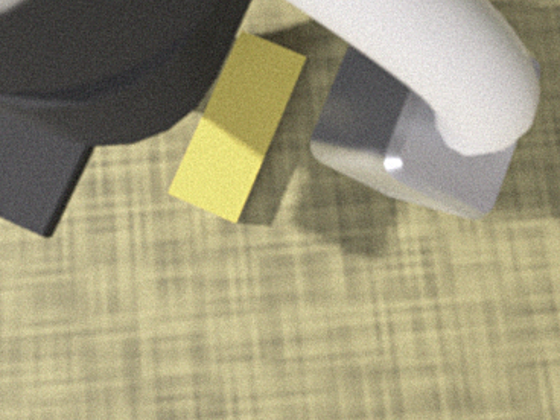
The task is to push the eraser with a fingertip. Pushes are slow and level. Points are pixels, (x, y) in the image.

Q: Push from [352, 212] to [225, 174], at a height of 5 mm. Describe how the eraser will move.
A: It slides, and turns clockwise by about 30° (seen from above).
